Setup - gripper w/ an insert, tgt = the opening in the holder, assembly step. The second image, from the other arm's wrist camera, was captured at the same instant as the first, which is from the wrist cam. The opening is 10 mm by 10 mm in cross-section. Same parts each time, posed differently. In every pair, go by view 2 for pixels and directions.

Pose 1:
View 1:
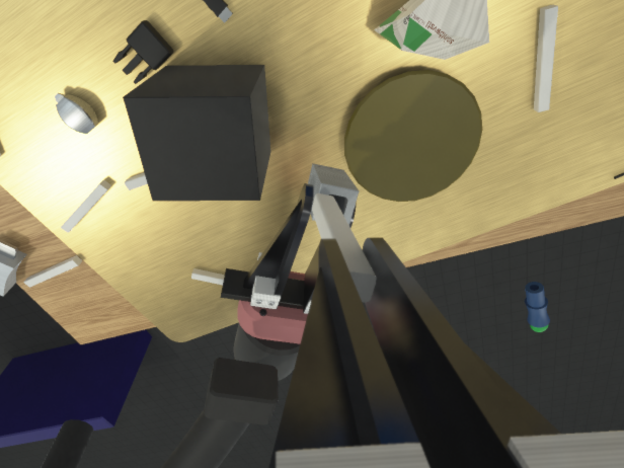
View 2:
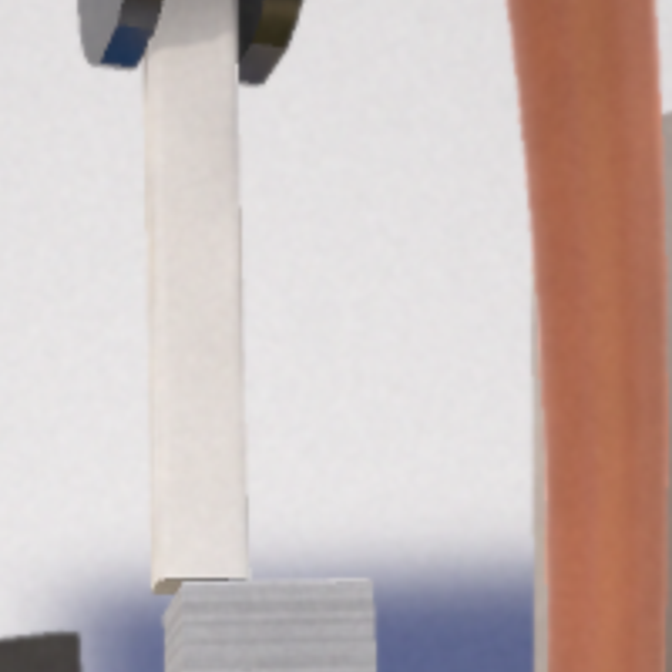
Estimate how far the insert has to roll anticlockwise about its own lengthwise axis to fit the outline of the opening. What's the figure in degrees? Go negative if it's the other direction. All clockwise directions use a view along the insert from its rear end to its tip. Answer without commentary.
0
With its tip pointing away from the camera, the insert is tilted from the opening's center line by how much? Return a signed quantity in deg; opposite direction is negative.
0

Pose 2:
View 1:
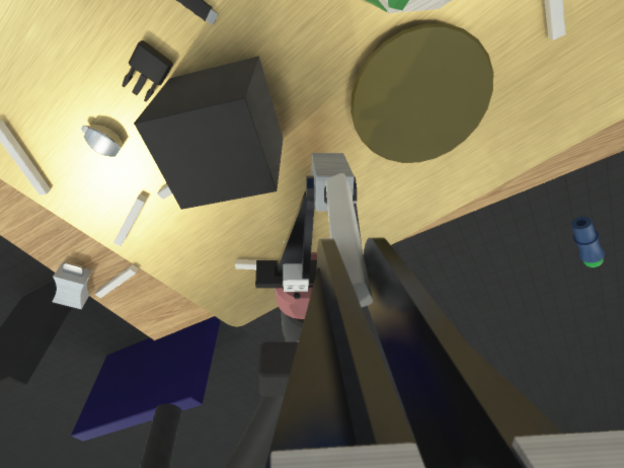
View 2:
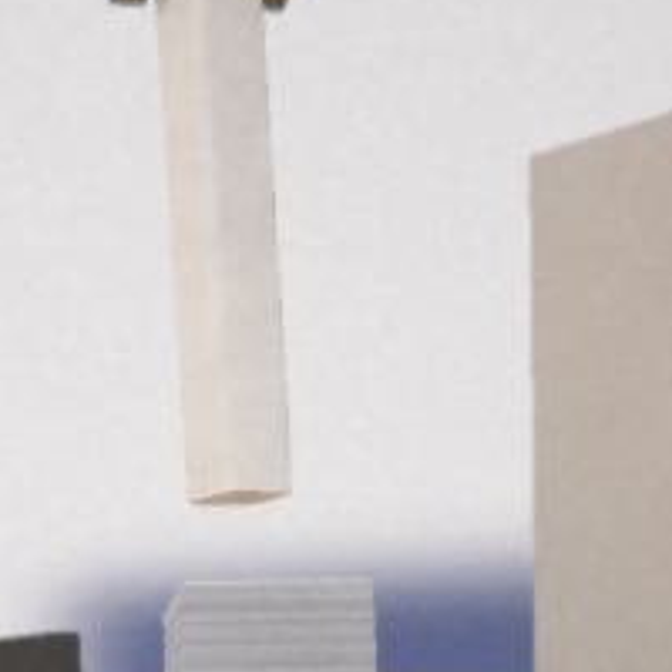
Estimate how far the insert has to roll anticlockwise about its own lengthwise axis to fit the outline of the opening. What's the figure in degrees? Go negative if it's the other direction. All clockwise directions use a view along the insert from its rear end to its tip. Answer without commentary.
-24
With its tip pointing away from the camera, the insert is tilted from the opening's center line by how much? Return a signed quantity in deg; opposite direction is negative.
6

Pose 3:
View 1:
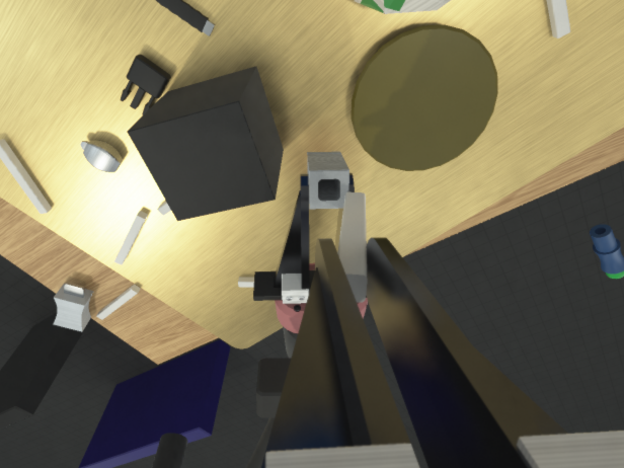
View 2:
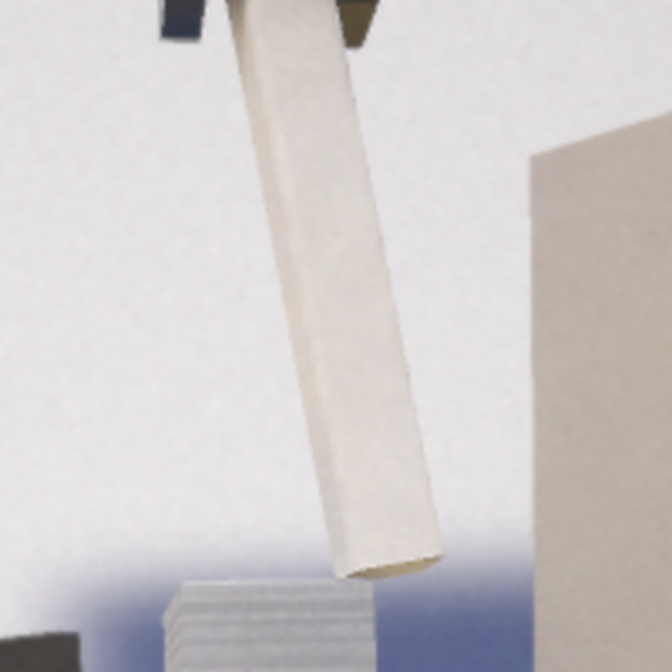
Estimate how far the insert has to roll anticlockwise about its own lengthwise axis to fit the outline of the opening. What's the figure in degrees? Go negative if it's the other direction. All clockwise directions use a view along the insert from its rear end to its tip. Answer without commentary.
2
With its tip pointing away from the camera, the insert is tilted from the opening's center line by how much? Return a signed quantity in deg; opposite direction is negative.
3

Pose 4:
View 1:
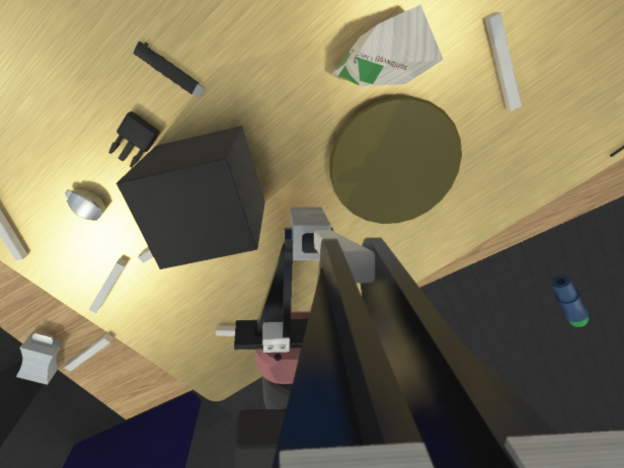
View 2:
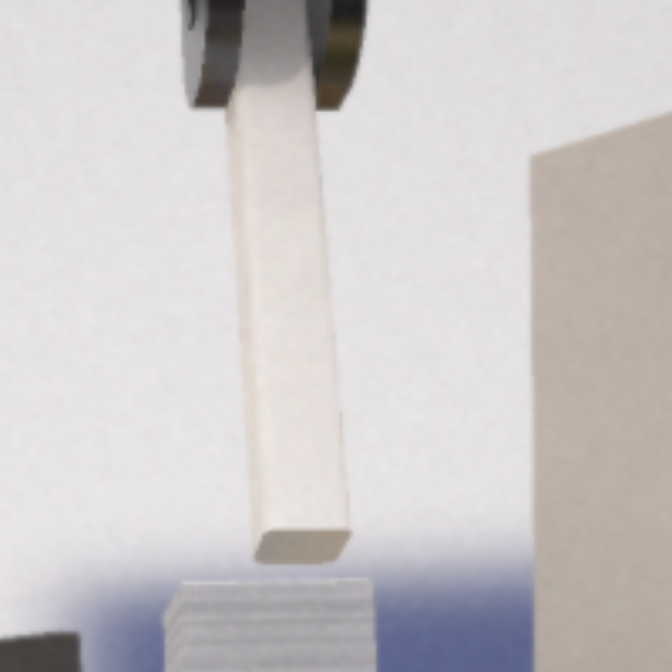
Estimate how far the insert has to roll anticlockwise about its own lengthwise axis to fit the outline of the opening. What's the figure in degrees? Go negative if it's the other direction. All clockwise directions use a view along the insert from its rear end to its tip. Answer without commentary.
-1
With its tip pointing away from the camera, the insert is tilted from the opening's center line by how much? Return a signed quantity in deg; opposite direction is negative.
-11
